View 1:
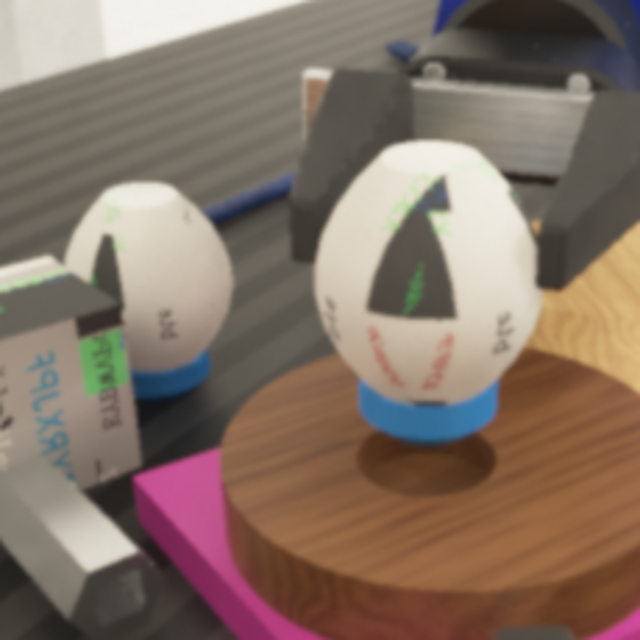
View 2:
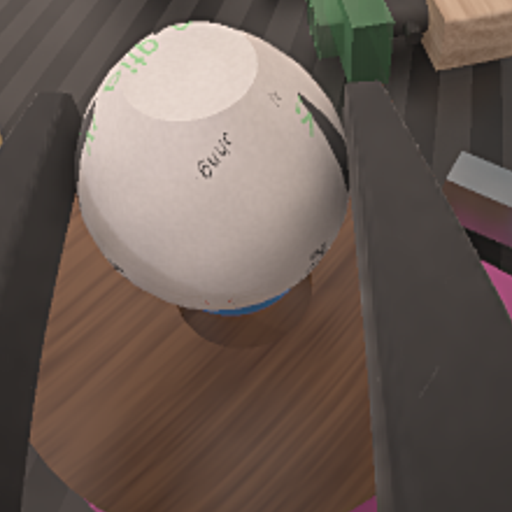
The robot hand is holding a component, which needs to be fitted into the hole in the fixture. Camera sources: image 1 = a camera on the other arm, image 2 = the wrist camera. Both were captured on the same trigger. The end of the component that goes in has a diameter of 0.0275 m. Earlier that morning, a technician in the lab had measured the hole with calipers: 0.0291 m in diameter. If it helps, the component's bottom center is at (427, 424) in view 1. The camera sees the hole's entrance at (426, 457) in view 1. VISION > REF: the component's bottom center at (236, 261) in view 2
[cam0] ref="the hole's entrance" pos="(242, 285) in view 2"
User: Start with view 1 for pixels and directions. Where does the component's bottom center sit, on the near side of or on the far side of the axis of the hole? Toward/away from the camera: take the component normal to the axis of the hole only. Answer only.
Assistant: near side
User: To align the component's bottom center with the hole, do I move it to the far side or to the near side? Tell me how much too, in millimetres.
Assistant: 2 mm to the far side
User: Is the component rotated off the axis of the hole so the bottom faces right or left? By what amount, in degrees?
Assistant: 0°
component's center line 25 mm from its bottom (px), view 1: (429, 312)
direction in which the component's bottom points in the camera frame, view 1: [-0.02, 0.87, 0.49]
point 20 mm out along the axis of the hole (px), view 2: (231, 242)
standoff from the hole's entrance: 9 mm
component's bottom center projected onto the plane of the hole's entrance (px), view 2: (240, 279)
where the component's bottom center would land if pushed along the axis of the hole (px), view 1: (427, 461)
